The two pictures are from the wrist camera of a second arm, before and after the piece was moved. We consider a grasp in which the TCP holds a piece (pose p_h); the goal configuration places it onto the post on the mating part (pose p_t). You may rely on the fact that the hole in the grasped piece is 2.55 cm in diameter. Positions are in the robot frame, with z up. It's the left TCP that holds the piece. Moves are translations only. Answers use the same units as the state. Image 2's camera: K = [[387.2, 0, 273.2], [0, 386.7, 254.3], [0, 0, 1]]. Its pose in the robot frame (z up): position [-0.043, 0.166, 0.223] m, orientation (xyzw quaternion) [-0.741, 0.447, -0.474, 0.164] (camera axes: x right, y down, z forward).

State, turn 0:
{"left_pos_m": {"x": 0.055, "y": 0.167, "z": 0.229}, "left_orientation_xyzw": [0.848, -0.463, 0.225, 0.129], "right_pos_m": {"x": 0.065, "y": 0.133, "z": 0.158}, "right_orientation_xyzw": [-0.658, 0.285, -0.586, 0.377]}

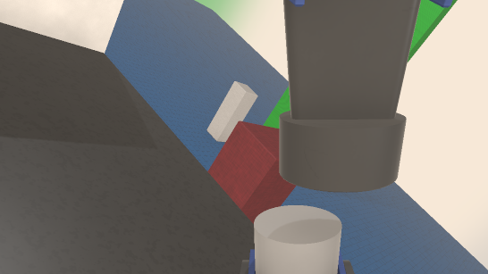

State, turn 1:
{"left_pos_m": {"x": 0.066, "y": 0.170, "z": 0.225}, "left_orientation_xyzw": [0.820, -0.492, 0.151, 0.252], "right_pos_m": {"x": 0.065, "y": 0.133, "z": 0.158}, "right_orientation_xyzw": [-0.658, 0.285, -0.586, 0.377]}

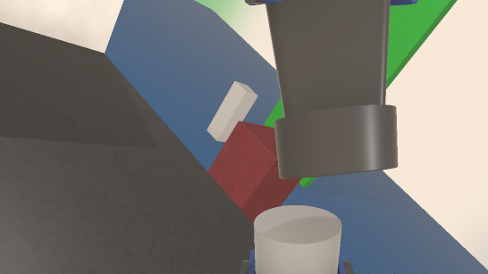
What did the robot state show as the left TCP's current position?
{"x": 0.066, "y": 0.170, "z": 0.225}
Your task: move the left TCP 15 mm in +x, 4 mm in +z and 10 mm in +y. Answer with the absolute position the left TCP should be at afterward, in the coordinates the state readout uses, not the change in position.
{"x": 0.081, "y": 0.180, "z": 0.229}
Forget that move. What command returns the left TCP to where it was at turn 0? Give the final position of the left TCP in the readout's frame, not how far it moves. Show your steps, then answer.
Now at {"x": 0.066, "y": 0.170, "z": 0.225}
Move by {"x": -0.011, "y": -0.003, "z": 0.004}
x: 0.066 - 0.011 = 0.055
y: 0.170 - 0.003 = 0.167
z: 0.225 + 0.004 = 0.229
Answer: {"x": 0.055, "y": 0.167, "z": 0.229}
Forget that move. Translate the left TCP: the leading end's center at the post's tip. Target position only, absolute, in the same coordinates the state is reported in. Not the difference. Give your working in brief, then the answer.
Now at {"x": 0.066, "y": 0.170, "z": 0.225}
Move by {"x": 0.002, "y": -0.001, "z": -0.019}
x: 0.066 + 0.002 = 0.068
y: 0.170 - 0.001 = 0.169
z: 0.225 - 0.019 = 0.206
Answer: {"x": 0.068, "y": 0.169, "z": 0.206}
